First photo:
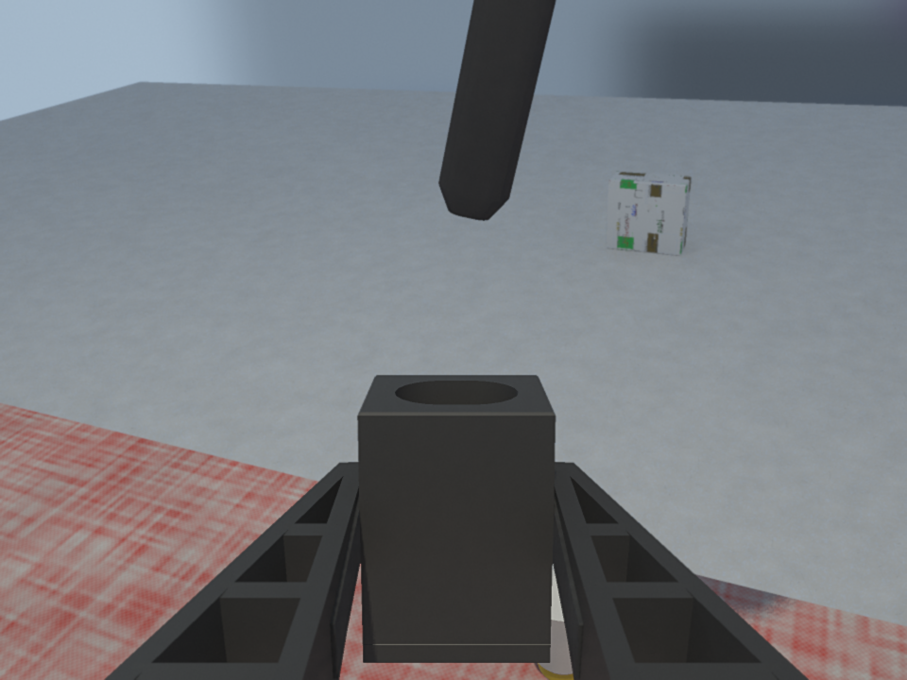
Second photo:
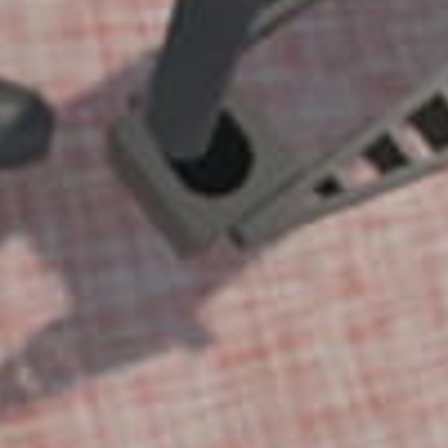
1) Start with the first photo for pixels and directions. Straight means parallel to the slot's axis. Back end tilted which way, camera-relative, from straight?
Toward the camera.
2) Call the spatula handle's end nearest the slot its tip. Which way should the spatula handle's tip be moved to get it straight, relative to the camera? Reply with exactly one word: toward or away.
toward
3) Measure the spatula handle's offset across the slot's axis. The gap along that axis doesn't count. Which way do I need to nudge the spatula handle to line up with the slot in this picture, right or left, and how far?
Left, 1.9 mm
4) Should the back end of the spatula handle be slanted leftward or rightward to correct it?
It should be slanted leftward.
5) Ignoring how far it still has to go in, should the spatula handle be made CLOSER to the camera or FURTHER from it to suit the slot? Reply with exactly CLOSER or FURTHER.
CLOSER
